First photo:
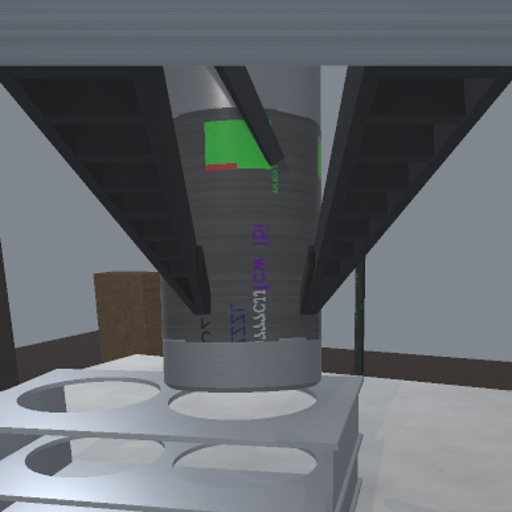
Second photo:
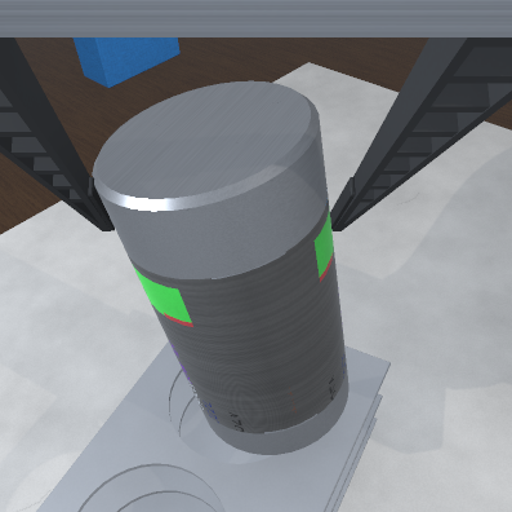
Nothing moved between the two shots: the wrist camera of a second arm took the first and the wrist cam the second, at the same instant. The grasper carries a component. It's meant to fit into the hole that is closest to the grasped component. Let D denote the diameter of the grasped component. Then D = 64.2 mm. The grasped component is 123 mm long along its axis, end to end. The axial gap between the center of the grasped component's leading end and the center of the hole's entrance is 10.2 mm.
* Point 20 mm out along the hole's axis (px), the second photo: (235, 372)
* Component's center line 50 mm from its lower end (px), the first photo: (240, 260)
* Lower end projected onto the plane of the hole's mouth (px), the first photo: (243, 408)
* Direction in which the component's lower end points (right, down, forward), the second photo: [0.23, 0.68, 0.70]
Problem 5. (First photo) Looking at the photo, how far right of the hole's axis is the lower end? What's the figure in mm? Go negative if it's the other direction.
0
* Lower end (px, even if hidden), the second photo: (274, 390)
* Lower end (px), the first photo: (243, 384)
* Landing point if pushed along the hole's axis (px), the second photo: (274, 402)
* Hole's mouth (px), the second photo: (238, 396)
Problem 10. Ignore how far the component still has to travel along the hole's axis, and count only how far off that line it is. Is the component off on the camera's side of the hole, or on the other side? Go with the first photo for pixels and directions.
the camera's side
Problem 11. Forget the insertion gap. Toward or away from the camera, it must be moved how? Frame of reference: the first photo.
Away from the camera
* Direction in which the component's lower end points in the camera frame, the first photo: [0.02, 0.99, 0.14]
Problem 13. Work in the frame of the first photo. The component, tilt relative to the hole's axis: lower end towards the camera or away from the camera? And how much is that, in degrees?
Towards, 8°
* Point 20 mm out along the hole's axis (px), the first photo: (241, 353)
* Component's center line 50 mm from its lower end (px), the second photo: (251, 312)
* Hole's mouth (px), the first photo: (242, 398)
